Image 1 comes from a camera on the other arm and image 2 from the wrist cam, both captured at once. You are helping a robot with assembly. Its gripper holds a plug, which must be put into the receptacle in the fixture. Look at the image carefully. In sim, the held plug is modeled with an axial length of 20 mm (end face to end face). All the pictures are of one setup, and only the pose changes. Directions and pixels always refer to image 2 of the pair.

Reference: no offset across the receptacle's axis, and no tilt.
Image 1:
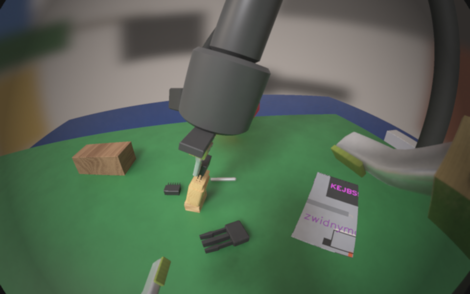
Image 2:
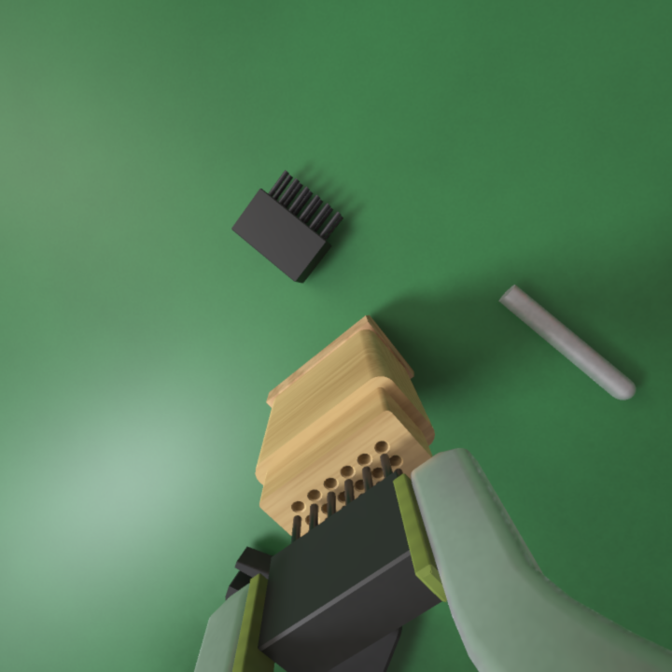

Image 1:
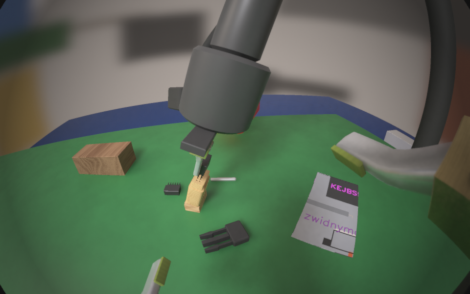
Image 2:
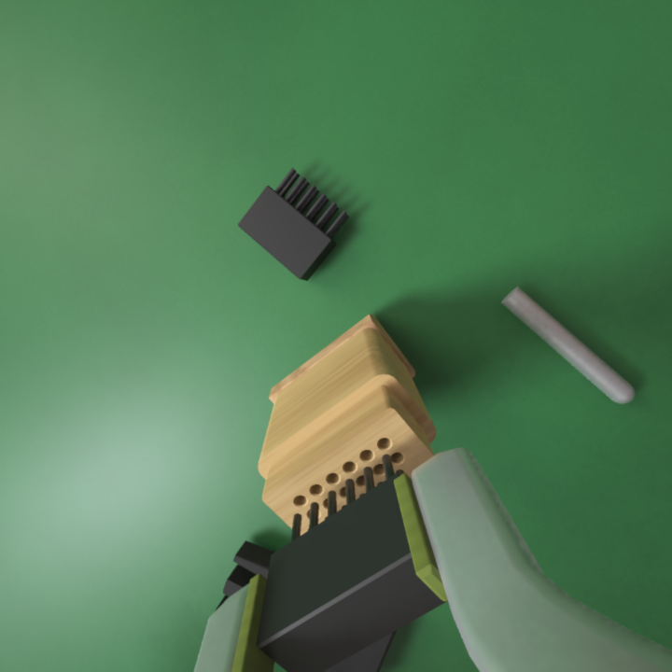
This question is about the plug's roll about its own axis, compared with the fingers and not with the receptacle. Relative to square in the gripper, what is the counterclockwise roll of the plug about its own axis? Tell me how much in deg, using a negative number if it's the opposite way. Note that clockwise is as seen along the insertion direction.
-1
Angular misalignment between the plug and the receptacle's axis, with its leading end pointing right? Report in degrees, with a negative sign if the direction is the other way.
0
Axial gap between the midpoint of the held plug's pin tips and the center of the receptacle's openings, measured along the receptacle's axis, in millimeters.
4 mm

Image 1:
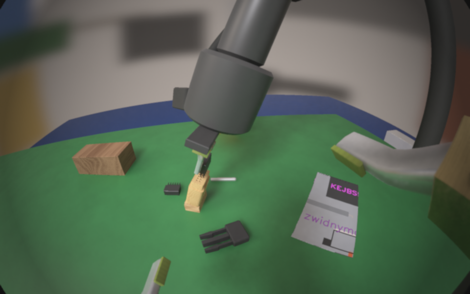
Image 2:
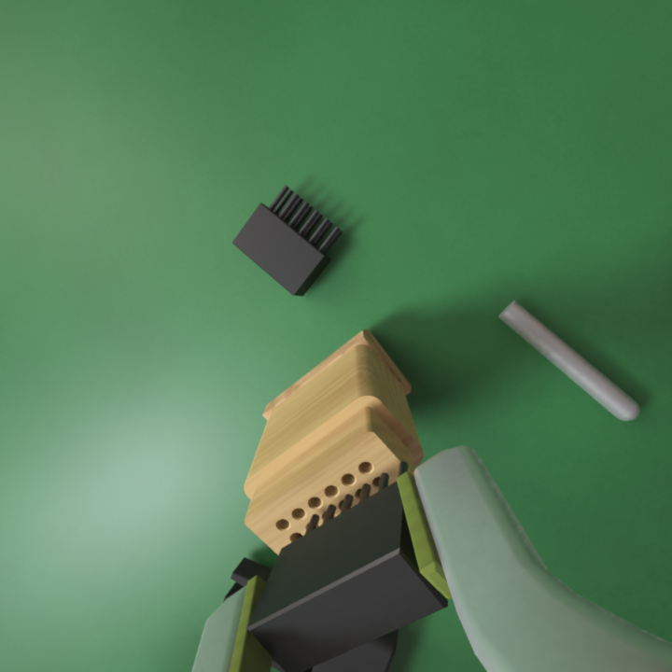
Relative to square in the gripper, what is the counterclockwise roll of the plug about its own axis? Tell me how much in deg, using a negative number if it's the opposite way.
-1
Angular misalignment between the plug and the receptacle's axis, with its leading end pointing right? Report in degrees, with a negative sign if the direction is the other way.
10
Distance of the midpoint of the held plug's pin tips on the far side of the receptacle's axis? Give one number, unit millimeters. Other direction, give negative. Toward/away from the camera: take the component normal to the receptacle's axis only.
-2
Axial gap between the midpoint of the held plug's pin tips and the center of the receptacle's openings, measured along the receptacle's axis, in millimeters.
2 mm
